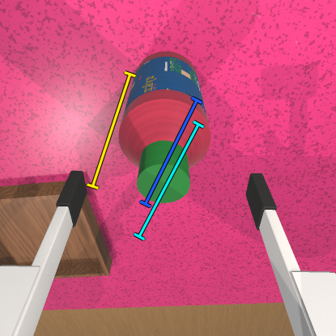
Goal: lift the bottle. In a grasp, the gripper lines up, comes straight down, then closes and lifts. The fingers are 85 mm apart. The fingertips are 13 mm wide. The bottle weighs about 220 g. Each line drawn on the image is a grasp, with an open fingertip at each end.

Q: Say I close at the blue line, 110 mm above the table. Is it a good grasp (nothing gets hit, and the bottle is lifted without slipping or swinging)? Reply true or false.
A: true
